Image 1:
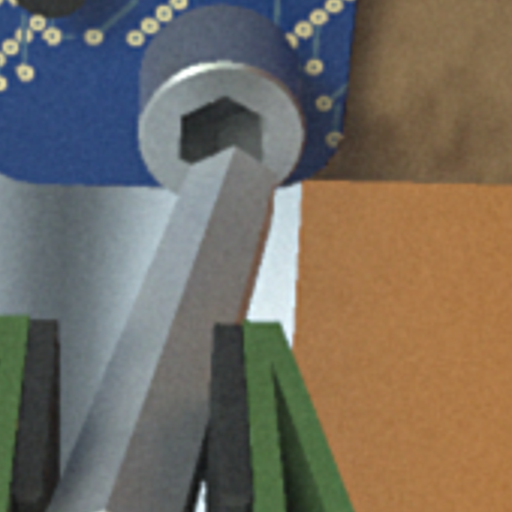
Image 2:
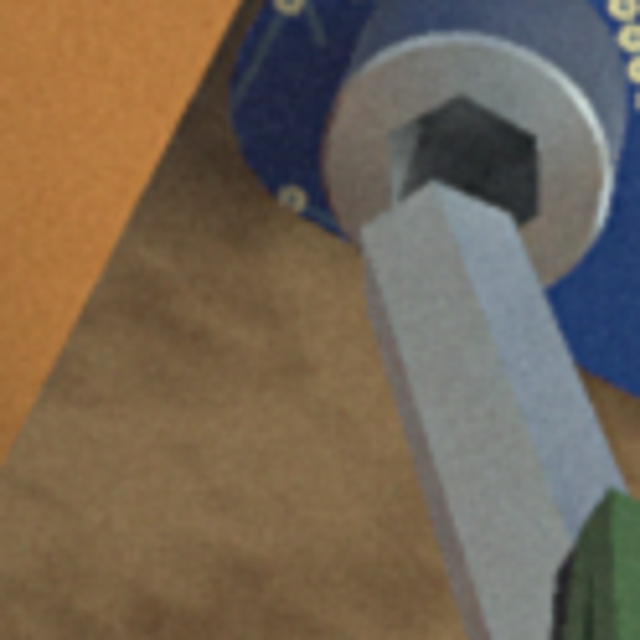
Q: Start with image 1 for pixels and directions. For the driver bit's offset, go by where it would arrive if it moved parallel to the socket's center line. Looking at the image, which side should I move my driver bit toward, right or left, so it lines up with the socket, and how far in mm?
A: Left, 0.7 mm
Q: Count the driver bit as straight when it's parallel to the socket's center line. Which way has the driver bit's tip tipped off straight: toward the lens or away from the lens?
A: Away from the lens, by 15°.
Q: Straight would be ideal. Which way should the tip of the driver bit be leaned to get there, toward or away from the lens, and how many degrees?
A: Toward the lens, 15°
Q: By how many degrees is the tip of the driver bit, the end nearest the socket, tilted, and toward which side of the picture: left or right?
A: 7° to the right
